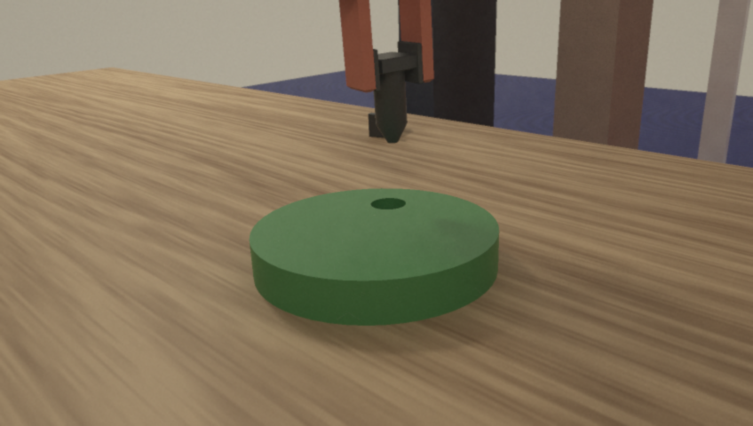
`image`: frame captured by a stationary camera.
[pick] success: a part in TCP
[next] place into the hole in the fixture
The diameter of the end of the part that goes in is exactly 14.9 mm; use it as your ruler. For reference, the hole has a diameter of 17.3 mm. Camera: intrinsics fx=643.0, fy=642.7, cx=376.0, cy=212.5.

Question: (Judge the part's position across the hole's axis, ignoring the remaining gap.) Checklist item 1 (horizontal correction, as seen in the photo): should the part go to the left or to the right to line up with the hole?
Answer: Left
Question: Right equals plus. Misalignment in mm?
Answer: 3.1 mm
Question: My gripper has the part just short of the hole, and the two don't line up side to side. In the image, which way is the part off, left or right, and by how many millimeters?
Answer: Right, 3.1 mm
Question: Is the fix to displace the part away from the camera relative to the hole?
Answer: No
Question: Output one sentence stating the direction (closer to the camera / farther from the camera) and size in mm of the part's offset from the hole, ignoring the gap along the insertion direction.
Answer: The part is 3.2 mm farther from the camera.
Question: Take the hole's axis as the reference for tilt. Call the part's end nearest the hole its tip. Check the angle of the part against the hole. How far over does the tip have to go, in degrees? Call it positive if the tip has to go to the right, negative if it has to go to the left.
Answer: -2°
